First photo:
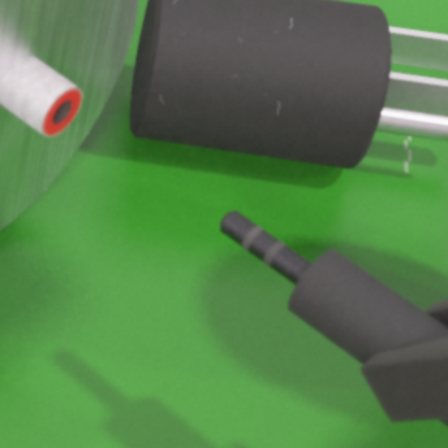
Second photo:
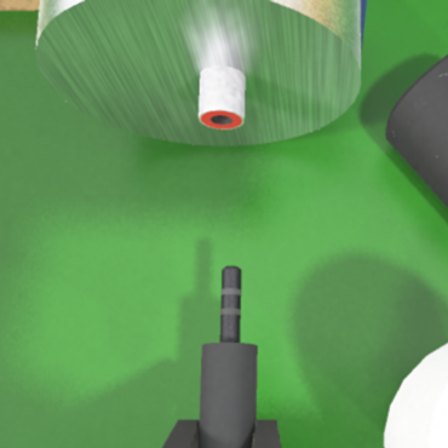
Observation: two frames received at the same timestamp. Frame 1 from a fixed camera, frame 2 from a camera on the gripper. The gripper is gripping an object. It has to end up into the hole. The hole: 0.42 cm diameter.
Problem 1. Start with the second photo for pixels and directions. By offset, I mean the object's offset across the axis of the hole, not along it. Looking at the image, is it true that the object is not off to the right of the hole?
No
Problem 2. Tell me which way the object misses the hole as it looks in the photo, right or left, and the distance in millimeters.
Right, 3 millimeters
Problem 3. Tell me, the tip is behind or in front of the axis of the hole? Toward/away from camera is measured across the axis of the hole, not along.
Behind
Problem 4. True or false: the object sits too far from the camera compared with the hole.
True
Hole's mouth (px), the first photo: (62, 112)
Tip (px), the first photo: (225, 219)
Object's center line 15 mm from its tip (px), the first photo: (318, 285)
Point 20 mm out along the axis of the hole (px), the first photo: (171, 190)
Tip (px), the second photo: (231, 267)
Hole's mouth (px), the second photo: (221, 119)
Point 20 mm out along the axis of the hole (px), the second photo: (218, 224)
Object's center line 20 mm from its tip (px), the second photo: (229, 380)
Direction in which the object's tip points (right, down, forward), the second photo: [0.00, -0.98, 0.20]
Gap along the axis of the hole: 28 mm
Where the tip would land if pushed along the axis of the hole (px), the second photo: (235, 122)
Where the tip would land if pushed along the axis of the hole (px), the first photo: (73, 110)
